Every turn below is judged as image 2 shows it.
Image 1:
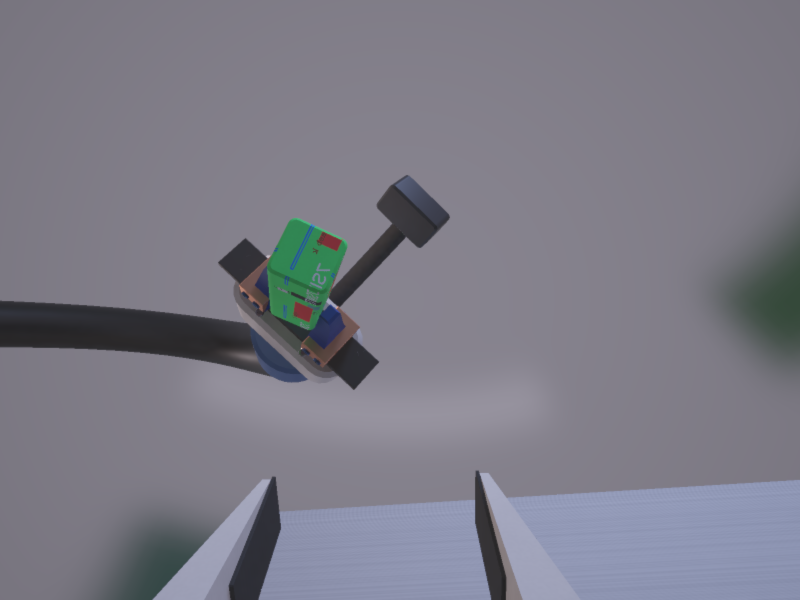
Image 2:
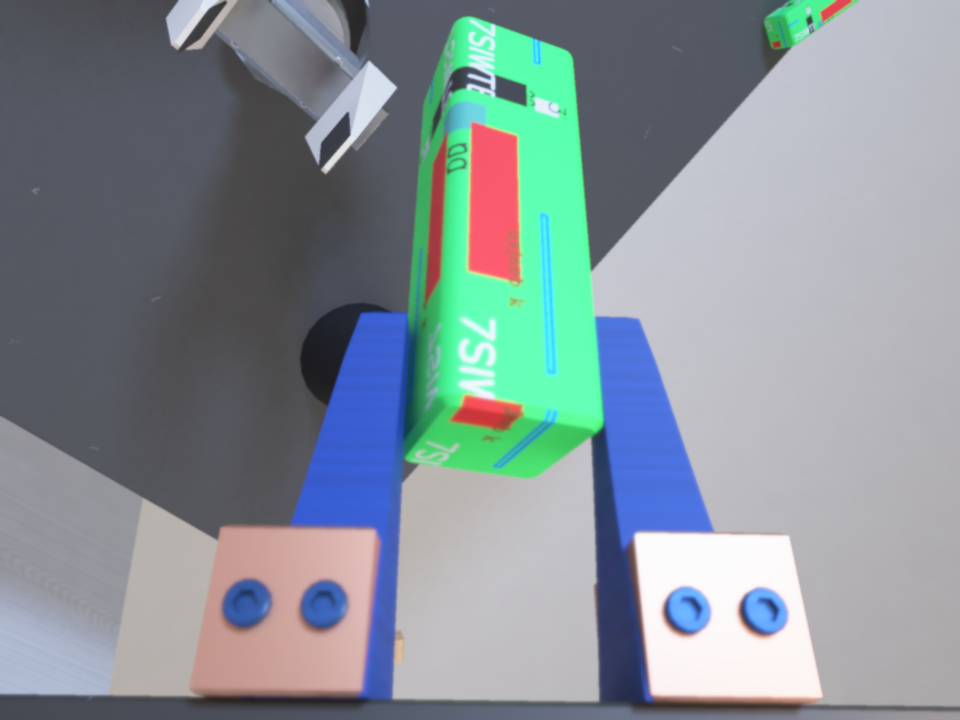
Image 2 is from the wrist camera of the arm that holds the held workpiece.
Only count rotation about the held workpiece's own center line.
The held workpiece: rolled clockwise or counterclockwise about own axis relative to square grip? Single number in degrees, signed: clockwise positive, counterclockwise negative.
19.6
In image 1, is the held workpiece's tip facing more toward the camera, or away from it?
Toward
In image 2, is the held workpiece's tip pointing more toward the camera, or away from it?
Away
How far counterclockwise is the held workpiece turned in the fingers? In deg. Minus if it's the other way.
-19.6
